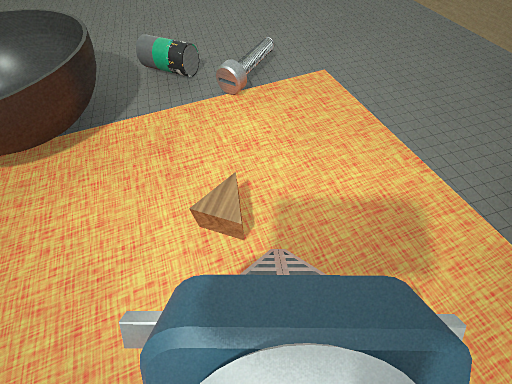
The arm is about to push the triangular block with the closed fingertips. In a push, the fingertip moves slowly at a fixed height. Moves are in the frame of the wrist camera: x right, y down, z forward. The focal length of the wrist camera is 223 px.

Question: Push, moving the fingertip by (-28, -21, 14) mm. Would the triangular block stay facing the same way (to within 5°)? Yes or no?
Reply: No

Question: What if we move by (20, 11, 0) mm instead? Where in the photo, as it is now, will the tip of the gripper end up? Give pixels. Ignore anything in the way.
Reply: (311, 273)

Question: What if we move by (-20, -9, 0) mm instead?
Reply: (244, 239)
